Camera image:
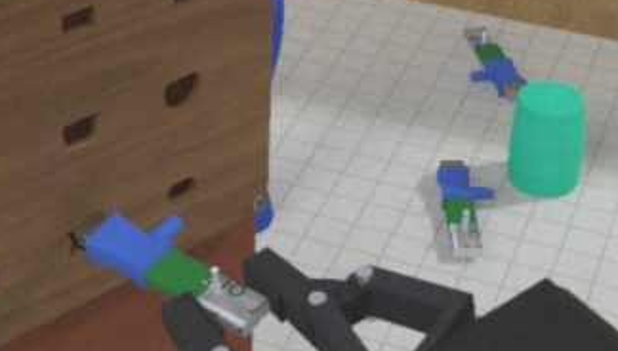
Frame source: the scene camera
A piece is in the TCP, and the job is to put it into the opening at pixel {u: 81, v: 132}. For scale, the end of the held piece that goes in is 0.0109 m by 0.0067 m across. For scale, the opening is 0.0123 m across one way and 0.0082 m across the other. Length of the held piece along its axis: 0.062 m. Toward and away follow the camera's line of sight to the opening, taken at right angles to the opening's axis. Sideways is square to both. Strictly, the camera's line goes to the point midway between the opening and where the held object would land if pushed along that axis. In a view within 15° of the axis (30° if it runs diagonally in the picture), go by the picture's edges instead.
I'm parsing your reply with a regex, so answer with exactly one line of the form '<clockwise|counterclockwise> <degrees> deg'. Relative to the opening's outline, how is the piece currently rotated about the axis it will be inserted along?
counterclockwise 11 deg
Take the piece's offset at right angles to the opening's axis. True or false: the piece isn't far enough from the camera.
False
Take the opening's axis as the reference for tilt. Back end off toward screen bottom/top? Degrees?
Toward screen top, 7°
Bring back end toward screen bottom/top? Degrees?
Toward screen bottom, 7°
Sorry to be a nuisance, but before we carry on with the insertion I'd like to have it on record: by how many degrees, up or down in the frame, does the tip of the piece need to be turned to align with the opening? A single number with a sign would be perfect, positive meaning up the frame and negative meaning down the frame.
+7°
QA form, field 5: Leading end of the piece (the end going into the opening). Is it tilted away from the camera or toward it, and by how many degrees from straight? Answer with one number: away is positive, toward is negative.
-7°
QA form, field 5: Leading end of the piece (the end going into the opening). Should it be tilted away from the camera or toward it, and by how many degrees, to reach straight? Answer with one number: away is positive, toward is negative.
7°
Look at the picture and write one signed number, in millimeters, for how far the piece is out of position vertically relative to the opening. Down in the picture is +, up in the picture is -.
+20 mm
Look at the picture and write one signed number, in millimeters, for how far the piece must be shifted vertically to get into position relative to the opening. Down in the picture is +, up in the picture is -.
-20 mm
